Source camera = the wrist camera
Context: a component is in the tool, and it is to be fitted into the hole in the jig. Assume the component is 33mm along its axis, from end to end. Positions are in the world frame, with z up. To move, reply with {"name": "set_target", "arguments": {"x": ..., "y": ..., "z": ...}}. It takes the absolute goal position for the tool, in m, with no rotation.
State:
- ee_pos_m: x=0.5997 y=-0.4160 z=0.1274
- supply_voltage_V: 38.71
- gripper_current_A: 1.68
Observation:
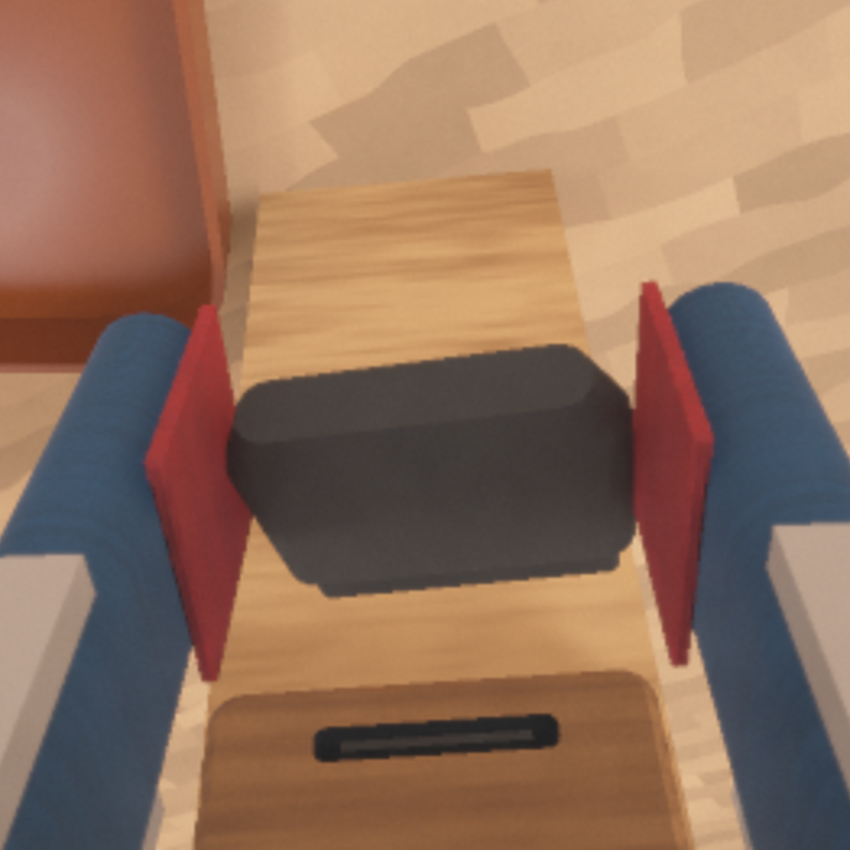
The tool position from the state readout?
x=0.5997 y=-0.4160 z=0.1274

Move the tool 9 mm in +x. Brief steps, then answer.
Now at x=0.5997 y=-0.4160 z=0.1274
Move by x=0.0090 y=0.0000 z=0.0000
x: 0.5997 + 0.0090 = 0.6087
y: -0.4160 + 0.0000 = -0.4160
z: 0.1274 + 0.0000 = 0.1274
Answer: {"name": "set_target", "arguments": {"x": 0.6087, "y": -0.4160, "z": 0.1274}}
